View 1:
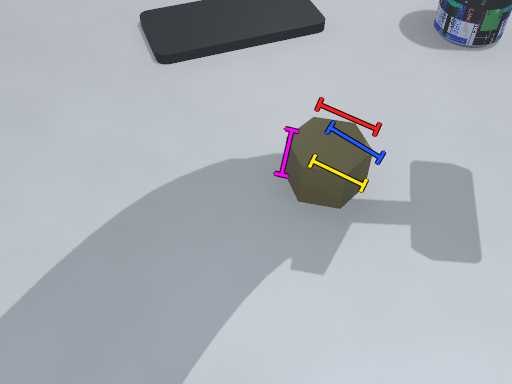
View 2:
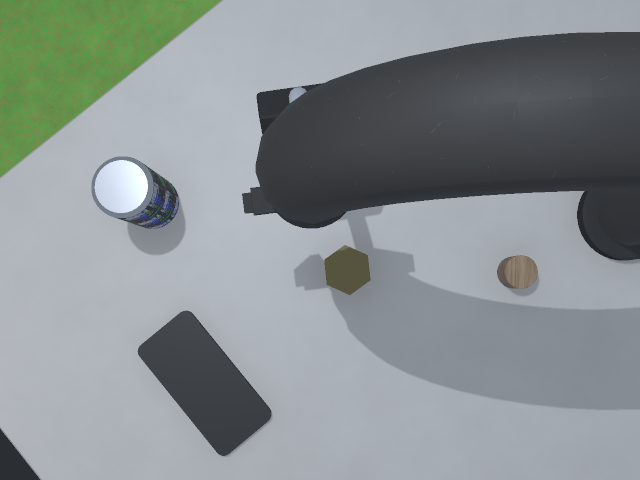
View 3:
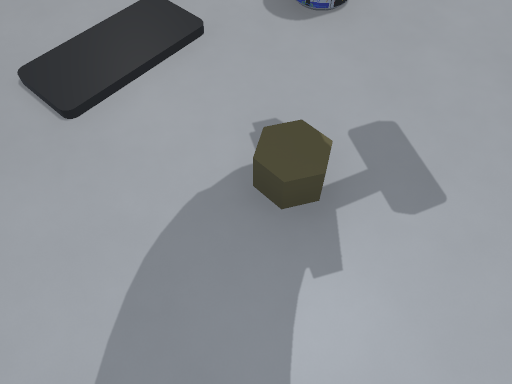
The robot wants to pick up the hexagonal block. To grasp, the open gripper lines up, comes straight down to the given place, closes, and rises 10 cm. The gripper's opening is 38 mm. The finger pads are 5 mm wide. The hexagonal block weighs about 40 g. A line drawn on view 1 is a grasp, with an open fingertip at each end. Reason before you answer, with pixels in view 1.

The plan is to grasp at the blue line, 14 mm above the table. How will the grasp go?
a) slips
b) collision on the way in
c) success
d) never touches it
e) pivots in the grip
Open fingertips: [330, 127] and [380, 157]
Way in: clear.
The fingers overlap it by 15 mm from their tips.
They meet a corner or a slope.
That's too steep for friction to hold.
Answer: a
